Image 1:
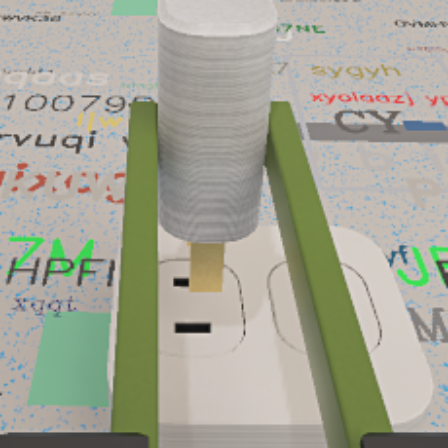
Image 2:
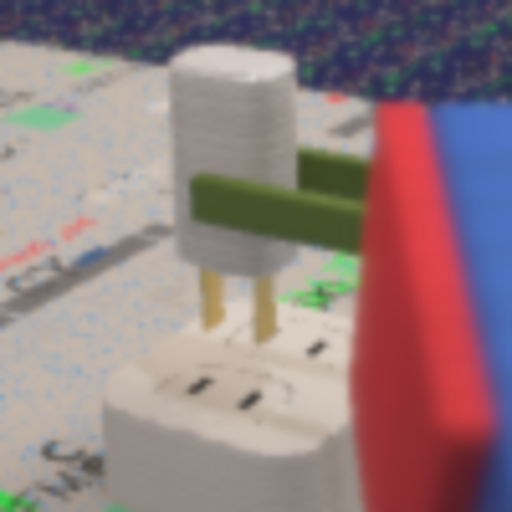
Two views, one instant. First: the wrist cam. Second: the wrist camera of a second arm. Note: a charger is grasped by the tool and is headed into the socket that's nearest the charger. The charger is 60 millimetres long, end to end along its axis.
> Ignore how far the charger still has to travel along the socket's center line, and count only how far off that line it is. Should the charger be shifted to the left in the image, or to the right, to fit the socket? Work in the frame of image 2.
It should be shifted to the left.
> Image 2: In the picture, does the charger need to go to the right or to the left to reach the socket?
It needs to go to the left.
